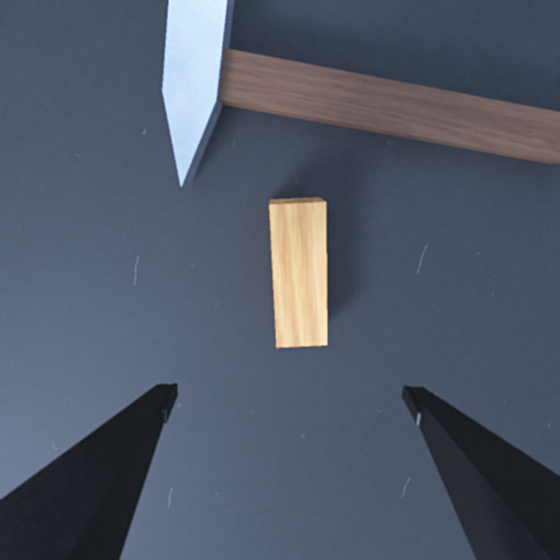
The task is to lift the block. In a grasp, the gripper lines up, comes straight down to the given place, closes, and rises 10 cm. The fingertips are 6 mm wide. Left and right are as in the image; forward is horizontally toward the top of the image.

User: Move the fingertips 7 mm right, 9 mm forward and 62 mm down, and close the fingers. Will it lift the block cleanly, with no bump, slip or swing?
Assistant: Yes.
